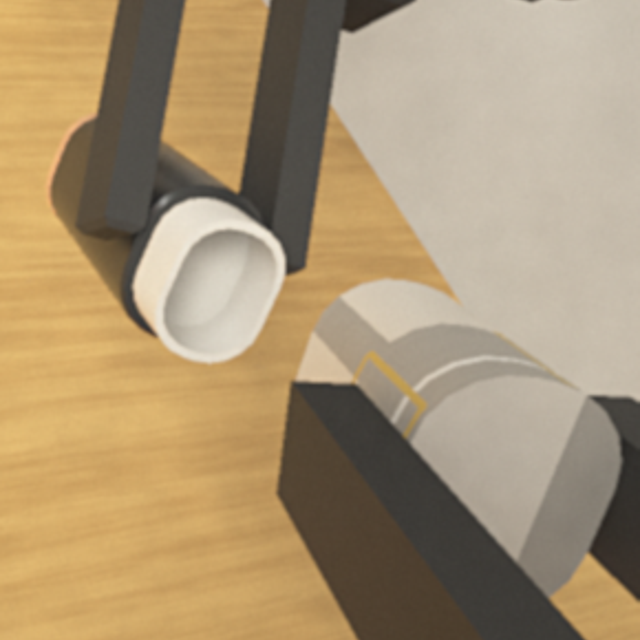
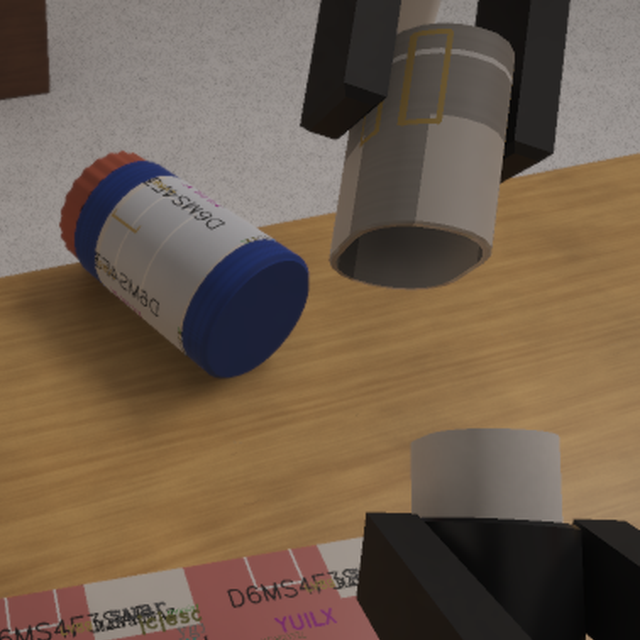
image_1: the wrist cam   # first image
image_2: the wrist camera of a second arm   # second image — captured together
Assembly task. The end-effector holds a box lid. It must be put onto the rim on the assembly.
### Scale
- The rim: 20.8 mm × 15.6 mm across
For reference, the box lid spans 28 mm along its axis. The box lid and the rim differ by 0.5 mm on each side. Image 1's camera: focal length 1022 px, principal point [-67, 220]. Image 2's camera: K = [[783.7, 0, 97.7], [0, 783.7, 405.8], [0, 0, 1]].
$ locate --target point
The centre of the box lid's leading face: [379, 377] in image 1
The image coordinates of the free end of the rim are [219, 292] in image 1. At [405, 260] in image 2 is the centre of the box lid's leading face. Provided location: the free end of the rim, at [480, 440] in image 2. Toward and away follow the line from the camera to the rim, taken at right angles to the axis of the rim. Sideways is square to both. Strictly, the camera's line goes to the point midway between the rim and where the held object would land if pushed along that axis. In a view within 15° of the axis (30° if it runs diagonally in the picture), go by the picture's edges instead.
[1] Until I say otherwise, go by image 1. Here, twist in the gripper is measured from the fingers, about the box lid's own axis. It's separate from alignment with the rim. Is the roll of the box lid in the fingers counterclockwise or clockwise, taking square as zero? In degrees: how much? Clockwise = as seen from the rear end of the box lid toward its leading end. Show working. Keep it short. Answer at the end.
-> Across its leading end, its midline runs from [346, 467] to [414, 281]
Square in the fingers, that would run from [365, 470] to [394, 279]
So it's rolled about 11° clockwise
So: Clockwise, 11°

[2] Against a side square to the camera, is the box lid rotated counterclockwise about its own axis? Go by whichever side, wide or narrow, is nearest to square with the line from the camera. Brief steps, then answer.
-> Across its leading end, its midline runs from [346, 467] to [414, 281]
Square to the camera, that would run from [299, 442] to [462, 309]
So it's rolled about 32° counterclockwise
So: Yes

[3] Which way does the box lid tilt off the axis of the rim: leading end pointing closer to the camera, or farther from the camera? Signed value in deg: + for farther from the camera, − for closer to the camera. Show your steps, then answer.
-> Leading end at [379, 377]
20 mm back along its center line: [457, 458]
If it were straight, that would be at [482, 465]
The difference has a component of 20.8 px closer to the camera
At about 8.62 px/mm, that's 20.8 / 8.62 = 2.4 mm
Its rear end leans asin(2.4 / 20) = 7° that way, so its leading end points farther from the camera
So: 7

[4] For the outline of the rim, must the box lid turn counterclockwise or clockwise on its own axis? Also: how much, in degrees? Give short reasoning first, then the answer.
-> Across its leading end, its midline runs from [346, 467] to [414, 281]
Matched to the rim, that would run from [335, 464] to [426, 285]
So it's rolled about 7° counterclockwise
So: Clockwise, 7°

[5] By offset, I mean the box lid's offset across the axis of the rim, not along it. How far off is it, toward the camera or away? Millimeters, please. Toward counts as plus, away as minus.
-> -8.8 mm

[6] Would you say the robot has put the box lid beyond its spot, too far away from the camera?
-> Yes
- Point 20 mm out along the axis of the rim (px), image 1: [278, 351]
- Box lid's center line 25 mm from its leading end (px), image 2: [428, 97]
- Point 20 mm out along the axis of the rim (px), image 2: [477, 297]
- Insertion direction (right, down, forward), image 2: [-0.06, 0.98, -0.17]
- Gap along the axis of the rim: 24.4 mm
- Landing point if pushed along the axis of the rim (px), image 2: [406, 434]
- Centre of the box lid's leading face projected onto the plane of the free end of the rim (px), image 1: [291, 301]

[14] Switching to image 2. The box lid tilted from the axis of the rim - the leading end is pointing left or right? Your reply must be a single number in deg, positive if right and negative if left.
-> -7

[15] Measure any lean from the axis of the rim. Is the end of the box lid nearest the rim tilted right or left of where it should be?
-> left
